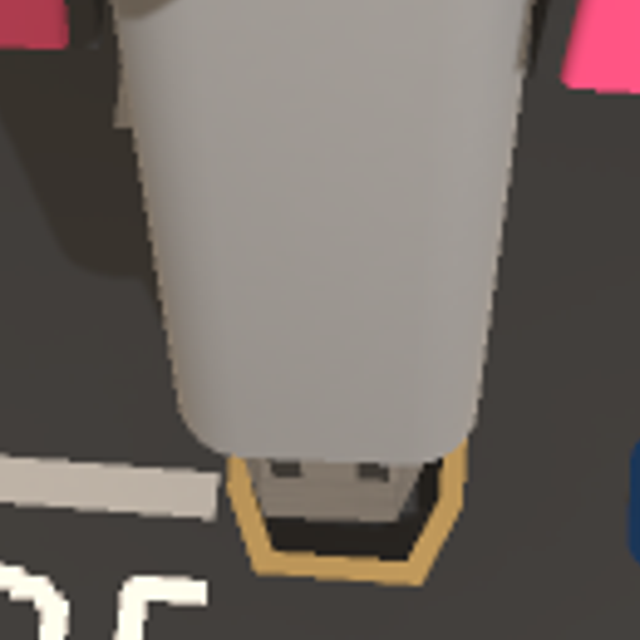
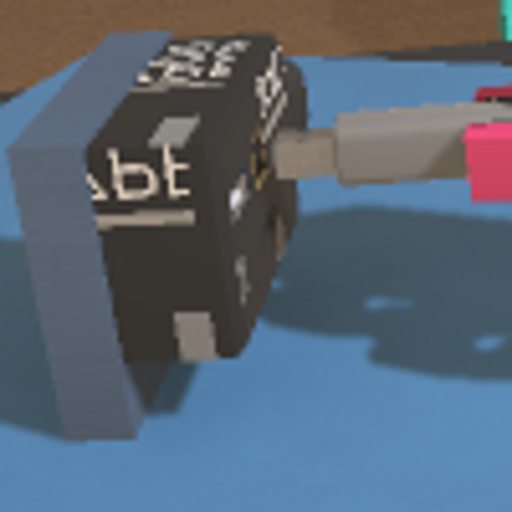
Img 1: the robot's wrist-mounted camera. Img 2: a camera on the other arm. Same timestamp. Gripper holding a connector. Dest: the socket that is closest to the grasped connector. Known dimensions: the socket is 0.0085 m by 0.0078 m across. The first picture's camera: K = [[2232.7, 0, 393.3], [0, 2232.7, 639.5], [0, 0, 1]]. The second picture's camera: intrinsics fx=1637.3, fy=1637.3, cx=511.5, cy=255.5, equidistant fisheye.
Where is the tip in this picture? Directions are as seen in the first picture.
(334, 443)

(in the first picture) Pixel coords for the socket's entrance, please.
(346, 476)

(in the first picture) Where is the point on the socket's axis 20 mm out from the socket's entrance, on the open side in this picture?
(355, 255)

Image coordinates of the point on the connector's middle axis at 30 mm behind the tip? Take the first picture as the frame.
(330, 52)

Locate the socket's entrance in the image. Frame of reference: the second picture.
(259, 156)

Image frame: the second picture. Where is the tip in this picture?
(277, 154)

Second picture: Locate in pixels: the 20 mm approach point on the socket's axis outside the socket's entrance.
(361, 151)

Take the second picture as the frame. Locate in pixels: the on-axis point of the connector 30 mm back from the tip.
(432, 142)

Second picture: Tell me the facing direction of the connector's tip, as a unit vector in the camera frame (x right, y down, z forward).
[-1.00, 0.07, 0.06]

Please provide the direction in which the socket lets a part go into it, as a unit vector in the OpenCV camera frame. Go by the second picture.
[-1.00, 0.04, 0.07]

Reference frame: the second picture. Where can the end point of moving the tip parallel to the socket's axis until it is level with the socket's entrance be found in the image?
(259, 155)

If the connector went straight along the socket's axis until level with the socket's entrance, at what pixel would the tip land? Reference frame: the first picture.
(333, 475)

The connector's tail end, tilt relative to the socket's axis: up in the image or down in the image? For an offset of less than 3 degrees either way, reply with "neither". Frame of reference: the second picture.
neither

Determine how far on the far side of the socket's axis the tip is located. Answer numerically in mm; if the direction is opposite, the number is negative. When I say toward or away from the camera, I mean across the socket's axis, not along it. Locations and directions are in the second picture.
0.6

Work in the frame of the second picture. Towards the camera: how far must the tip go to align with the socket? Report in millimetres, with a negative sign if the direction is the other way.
0.6

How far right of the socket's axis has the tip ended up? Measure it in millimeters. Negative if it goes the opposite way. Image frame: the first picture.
-0.6

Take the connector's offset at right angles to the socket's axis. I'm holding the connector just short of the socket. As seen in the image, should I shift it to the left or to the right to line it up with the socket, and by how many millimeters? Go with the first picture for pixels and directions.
To the right, 0.6 mm
